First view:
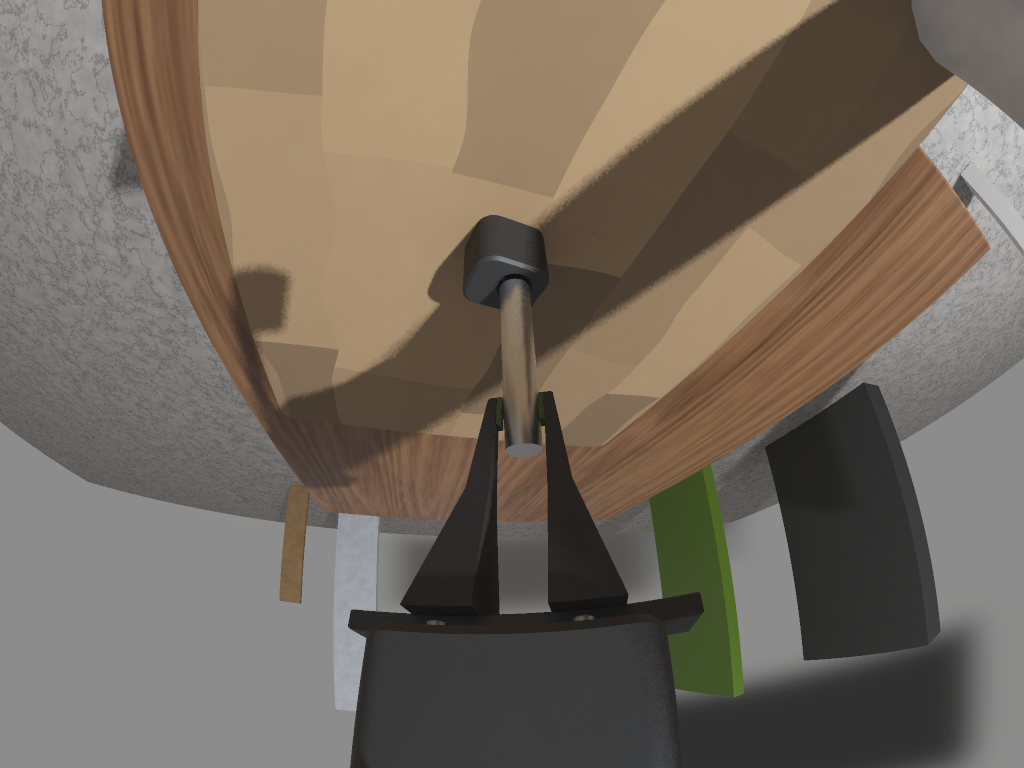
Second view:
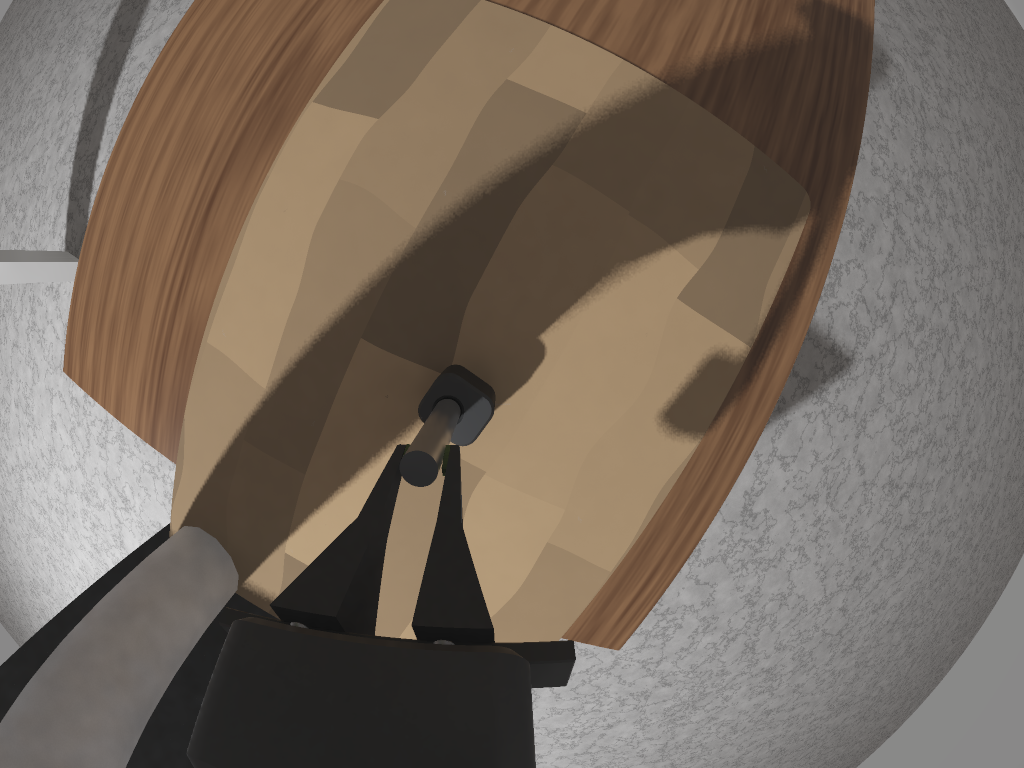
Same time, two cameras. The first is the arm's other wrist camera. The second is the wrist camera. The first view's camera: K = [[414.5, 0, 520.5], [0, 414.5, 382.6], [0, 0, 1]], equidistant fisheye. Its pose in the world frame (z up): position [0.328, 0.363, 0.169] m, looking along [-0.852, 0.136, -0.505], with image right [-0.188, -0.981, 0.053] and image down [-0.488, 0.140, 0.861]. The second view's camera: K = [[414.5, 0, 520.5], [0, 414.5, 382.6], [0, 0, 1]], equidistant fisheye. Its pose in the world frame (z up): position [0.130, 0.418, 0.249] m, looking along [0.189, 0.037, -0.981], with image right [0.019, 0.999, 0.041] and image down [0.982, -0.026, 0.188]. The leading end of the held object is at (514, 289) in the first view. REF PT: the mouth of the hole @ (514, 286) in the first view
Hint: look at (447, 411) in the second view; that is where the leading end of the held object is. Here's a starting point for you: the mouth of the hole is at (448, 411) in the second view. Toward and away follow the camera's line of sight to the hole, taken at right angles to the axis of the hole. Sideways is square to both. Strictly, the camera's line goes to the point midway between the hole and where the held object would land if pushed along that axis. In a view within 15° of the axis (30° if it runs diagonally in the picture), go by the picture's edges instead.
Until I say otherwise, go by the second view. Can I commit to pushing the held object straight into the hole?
Yes. It's lined up and straight, so slide it straight in.
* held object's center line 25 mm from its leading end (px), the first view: (516, 330)
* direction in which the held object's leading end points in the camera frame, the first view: [-0.05, -0.86, 0.51]
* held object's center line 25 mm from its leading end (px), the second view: (440, 424)
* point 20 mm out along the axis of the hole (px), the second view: (442, 421)
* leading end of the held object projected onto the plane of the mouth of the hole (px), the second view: (447, 410)
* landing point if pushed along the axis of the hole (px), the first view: (514, 287)
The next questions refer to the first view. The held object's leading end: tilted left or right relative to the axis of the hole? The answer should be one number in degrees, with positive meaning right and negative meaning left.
0
